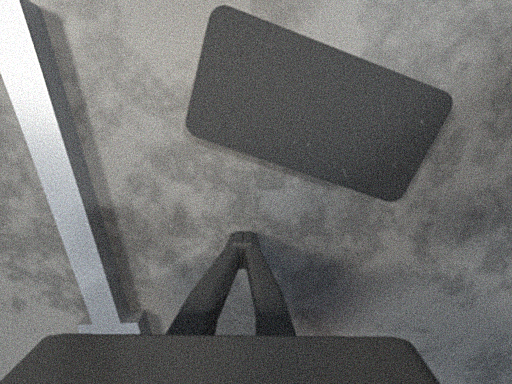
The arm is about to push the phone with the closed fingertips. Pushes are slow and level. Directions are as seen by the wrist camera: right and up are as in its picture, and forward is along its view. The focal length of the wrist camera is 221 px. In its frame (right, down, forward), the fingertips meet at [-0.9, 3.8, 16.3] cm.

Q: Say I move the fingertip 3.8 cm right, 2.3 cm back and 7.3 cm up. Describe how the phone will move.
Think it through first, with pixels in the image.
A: The push goes from [244, 243] to [301, 136].
In the image, it goes mostly up.
The center of mass is at [315, 115].
The push's line passes through the center of mass.
Pushing up, through the center of mass, slides it with almost no turn.
Answer: It slides along with almost no turn.
